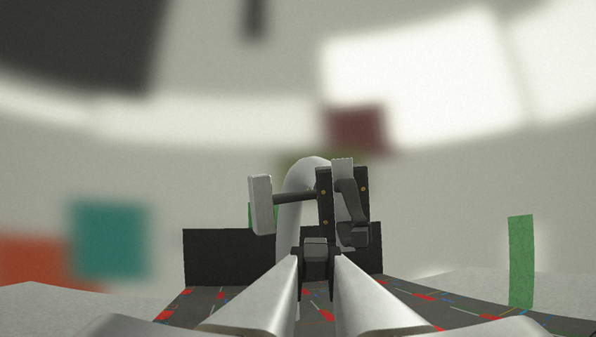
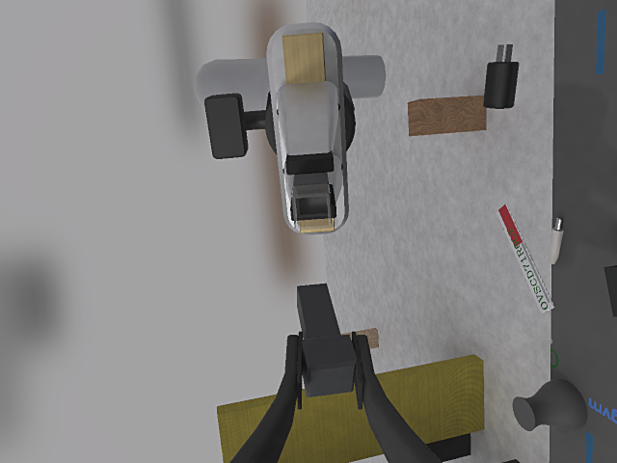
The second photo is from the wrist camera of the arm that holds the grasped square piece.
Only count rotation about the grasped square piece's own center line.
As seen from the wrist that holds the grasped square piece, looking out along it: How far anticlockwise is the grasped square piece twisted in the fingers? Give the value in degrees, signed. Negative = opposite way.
-1.0
